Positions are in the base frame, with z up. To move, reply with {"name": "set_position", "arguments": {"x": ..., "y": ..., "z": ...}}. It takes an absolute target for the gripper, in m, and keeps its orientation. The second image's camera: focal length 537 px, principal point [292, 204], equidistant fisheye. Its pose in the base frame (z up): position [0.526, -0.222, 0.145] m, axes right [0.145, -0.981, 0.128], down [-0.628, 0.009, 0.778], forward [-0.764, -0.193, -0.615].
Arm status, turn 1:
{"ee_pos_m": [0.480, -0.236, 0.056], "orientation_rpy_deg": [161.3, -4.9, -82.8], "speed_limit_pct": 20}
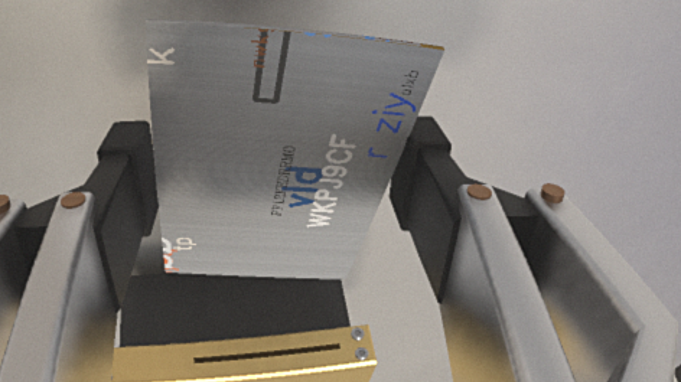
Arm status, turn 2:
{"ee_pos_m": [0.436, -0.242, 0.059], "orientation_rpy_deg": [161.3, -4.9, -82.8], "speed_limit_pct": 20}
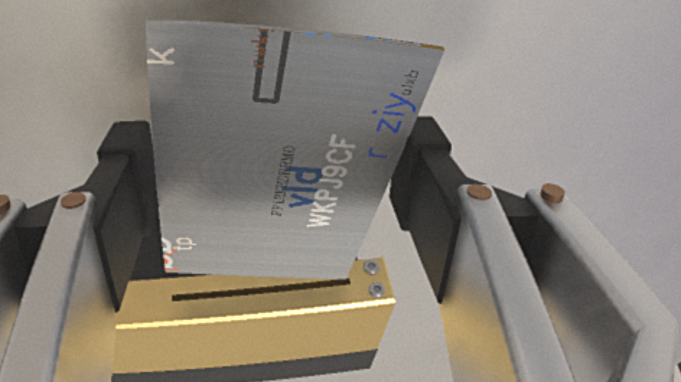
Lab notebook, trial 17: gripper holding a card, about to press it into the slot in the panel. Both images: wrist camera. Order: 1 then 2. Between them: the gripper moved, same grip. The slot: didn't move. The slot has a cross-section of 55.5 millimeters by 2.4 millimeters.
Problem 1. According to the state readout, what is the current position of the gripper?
[0.436, -0.242, 0.059]
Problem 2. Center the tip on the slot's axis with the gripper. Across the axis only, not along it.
{"name": "set_position", "arguments": {"x": 0.436, "y": -0.243, "z": 0.060}}
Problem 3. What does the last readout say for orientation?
[161.3, -4.9, -82.8]
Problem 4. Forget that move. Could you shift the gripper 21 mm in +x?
{"name": "set_position", "arguments": {"x": 0.457, "y": -0.242, "z": 0.059}}
